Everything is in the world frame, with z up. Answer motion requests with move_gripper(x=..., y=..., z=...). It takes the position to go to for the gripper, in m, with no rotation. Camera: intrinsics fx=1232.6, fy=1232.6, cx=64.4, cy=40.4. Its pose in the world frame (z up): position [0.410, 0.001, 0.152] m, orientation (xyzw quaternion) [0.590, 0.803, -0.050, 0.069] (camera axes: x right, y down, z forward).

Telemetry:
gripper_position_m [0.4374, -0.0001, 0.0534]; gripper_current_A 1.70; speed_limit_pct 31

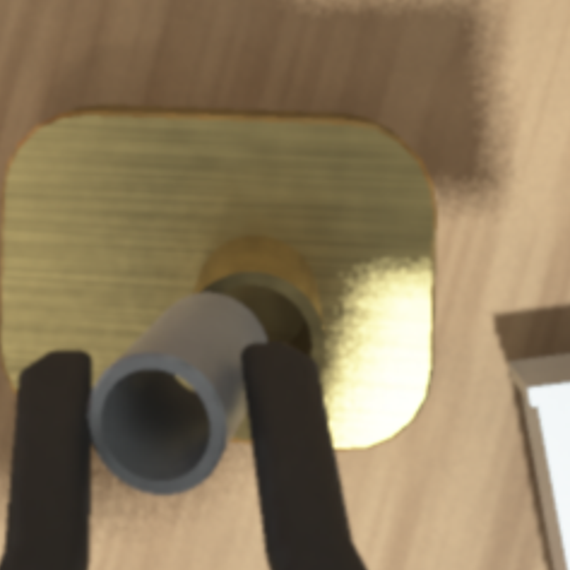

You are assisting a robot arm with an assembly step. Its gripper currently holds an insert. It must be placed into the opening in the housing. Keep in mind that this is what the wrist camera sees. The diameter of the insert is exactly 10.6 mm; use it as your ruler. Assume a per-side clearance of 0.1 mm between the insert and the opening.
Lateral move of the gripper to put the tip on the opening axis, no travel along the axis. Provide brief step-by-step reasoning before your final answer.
Now at [0.4374, -0.0001, 0.0534]
Move by [-0.0011, 0.0036, 0.0000]
x: 0.4374 - 0.0011 = 0.4363
y: -0.0001 + 0.0036 = 0.0035
z: 0.0534 + 0.0000 = 0.0534
So: move_gripper(x=0.4363, y=0.0035, z=0.0534)
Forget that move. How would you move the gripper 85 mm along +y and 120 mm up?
move_gripper(x=0.4374, y=0.0849, z=0.1734)
